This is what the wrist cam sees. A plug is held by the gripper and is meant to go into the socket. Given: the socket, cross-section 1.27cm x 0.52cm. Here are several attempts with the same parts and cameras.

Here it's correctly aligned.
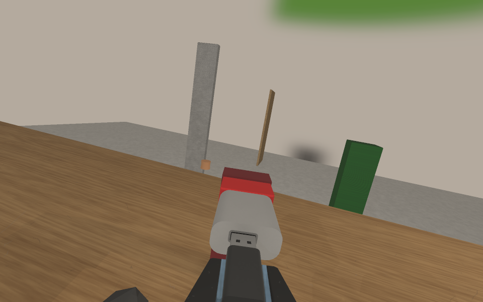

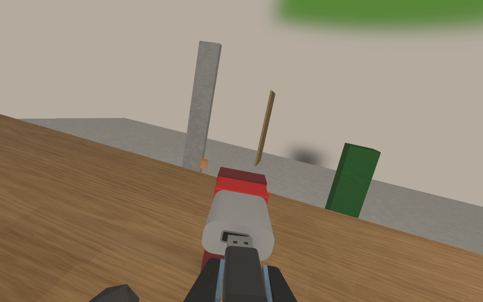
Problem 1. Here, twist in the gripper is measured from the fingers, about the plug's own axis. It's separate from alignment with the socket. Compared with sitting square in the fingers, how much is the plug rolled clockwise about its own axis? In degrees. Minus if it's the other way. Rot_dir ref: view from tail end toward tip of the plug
0
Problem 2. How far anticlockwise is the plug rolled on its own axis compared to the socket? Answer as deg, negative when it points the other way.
2

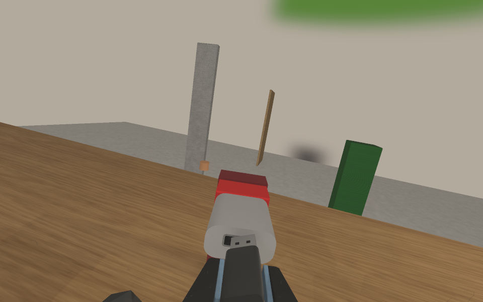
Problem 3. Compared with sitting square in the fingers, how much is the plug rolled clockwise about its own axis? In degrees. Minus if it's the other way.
-20
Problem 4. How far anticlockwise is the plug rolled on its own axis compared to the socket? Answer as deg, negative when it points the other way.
20

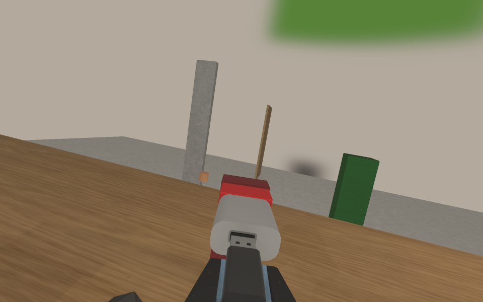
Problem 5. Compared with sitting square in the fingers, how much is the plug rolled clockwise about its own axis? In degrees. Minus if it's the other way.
0
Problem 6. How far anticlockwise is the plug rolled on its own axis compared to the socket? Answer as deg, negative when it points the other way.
0

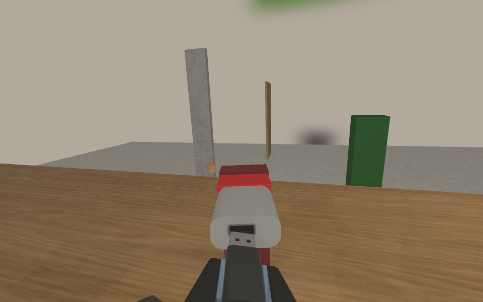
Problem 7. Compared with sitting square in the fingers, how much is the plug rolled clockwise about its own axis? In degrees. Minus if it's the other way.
0
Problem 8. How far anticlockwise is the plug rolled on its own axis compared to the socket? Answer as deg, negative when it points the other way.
-11

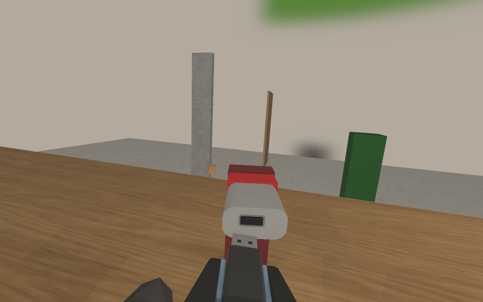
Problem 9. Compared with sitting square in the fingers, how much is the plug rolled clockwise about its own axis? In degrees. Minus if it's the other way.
0
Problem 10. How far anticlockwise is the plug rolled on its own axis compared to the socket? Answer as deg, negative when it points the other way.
-6

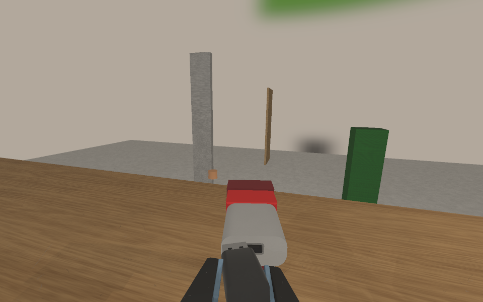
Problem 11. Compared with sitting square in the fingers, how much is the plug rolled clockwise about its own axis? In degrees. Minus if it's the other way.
-12
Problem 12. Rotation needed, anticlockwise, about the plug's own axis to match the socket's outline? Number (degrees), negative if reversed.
-3

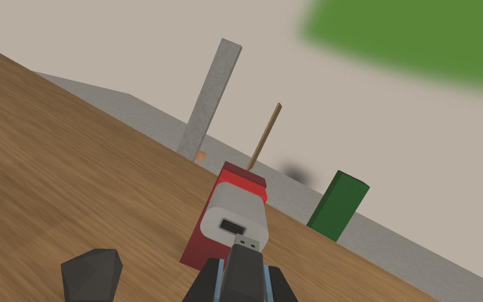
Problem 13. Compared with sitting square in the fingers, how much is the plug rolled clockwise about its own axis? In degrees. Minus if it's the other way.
11
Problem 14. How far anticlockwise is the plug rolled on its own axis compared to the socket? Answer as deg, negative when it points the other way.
5
